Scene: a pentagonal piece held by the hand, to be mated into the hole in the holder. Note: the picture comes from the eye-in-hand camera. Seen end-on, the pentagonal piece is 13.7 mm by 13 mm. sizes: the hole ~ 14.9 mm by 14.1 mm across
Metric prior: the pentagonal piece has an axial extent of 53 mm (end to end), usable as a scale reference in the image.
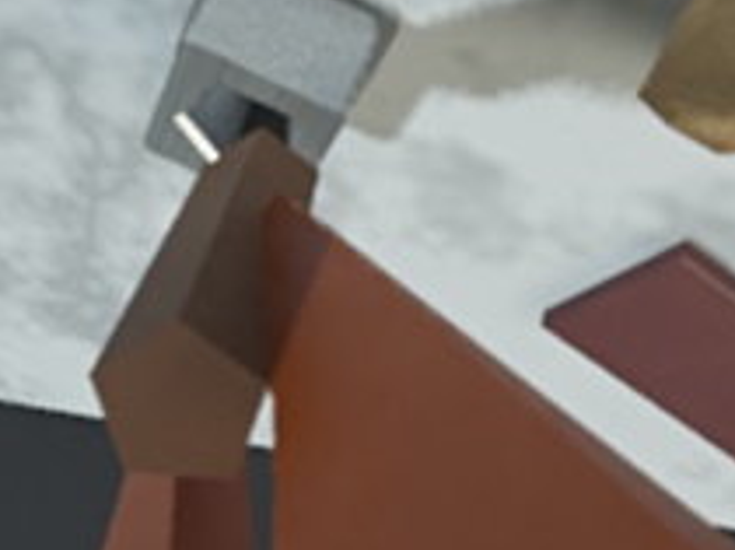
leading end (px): (261, 187)
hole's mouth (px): (238, 133)
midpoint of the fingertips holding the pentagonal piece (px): (248, 268)
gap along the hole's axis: 0.0120 m
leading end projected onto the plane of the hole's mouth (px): (291, 115)
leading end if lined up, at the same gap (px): (206, 202)

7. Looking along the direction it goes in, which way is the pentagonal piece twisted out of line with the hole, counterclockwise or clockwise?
It's twisted 10.9° clockwise out of line.

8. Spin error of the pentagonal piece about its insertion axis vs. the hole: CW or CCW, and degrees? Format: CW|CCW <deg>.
CW 10.9

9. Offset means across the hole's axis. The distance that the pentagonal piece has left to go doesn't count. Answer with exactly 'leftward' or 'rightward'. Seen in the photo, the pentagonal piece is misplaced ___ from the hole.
rightward

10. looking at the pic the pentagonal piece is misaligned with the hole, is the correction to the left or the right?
to the left

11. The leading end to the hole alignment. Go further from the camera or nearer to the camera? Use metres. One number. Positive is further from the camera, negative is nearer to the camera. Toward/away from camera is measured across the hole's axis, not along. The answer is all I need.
+0.0071

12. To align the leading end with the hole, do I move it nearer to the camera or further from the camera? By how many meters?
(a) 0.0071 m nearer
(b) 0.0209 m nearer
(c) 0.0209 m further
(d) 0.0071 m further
d

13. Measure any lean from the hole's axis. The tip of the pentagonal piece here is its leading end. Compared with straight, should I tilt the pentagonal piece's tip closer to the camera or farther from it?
Closer to the camera.

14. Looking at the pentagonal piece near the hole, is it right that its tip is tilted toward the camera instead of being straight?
No
